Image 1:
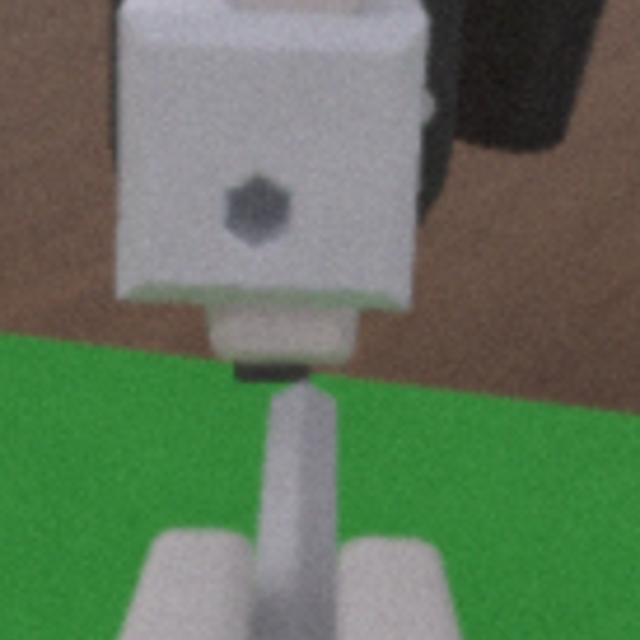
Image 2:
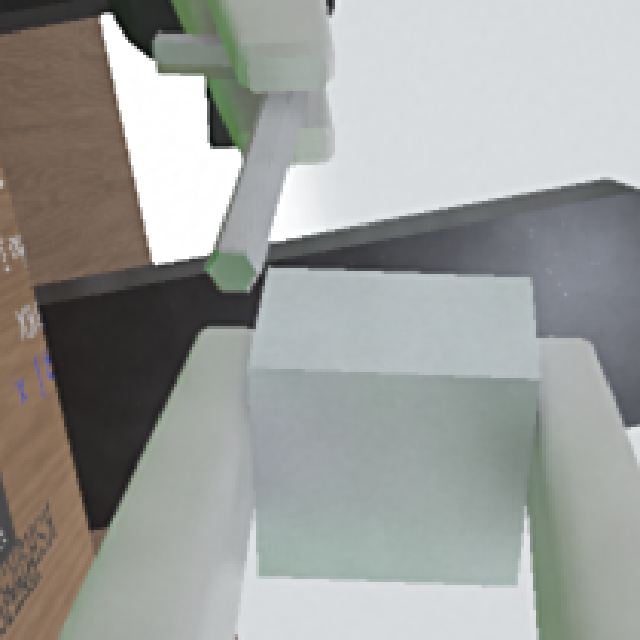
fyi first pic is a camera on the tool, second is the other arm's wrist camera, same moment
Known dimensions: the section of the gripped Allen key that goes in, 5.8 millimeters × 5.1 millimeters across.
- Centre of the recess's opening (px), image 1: (258, 214)
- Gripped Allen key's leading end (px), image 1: (302, 414)
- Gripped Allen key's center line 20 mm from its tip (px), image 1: (298, 506)
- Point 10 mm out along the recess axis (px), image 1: (256, 246)
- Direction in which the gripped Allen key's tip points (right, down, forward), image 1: [0.03, -0.36, 0.93]
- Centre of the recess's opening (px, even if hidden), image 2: (360, 368)
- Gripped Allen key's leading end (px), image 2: (232, 272)
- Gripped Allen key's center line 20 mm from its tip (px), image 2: (260, 178)
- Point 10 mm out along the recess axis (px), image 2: (366, 309)
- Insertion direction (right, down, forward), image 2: [-0.02, 0.57, -0.82]
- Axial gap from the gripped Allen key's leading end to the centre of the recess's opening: 9.8 mm
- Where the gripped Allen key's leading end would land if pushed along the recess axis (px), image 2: (218, 328)
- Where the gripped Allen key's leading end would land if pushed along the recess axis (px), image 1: (301, 374)
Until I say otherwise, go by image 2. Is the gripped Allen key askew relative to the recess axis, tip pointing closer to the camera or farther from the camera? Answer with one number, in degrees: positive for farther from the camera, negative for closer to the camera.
-1
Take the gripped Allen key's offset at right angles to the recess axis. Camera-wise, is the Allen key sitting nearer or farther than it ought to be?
nearer
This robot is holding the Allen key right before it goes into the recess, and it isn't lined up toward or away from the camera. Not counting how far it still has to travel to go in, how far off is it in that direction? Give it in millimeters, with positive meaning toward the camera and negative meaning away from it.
+2.0 mm
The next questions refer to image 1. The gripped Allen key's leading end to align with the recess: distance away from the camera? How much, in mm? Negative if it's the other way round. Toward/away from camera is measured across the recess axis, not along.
-13.7
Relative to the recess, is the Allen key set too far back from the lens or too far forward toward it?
Too far back from the lens, 13.7 mm.
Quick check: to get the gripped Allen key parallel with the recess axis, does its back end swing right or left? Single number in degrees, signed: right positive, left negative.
1
